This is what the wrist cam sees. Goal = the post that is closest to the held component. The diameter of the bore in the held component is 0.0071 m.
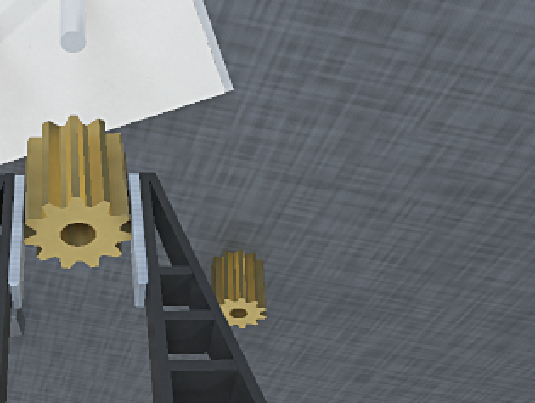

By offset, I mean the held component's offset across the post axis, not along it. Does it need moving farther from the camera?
No.
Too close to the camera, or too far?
Too far.
